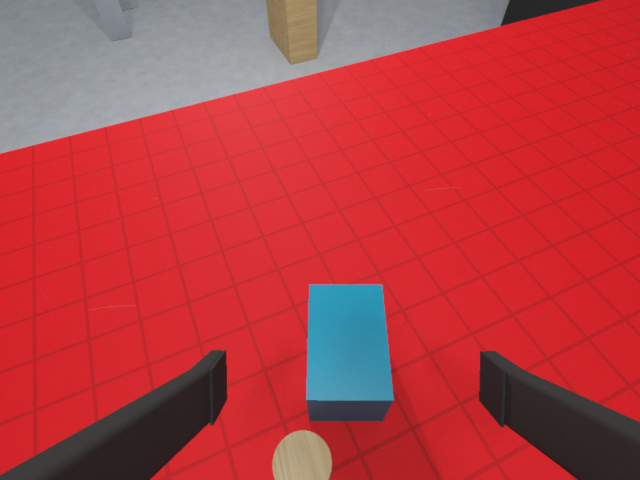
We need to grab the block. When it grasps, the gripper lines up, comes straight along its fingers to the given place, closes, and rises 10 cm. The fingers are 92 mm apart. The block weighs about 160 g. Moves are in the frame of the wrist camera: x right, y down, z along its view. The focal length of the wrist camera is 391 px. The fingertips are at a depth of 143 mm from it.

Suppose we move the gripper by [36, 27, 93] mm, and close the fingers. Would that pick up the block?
No

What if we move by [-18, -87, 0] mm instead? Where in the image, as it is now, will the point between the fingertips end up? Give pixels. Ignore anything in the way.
[303, 137]
